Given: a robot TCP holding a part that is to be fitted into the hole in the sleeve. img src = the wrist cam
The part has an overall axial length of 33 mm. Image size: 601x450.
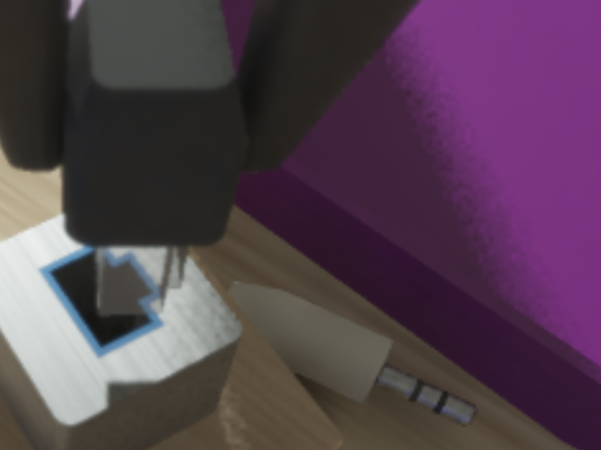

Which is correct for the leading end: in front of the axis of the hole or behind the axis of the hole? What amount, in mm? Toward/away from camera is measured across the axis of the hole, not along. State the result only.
In front, 3.5 mm
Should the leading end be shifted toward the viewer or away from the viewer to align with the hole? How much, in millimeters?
Away, 3.5 mm
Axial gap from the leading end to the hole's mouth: 11.4 mm
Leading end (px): (126, 270)
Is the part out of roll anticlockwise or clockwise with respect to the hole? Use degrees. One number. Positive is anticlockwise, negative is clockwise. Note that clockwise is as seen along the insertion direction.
-29
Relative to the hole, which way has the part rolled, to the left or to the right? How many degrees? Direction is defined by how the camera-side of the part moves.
Left, 29 degrees
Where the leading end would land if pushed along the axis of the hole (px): (119, 324)
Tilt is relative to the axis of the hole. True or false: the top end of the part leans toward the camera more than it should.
False
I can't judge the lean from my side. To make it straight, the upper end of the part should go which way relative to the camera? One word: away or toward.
toward
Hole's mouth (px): (99, 296)
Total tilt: 3 degrees
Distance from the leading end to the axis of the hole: 4.4 mm
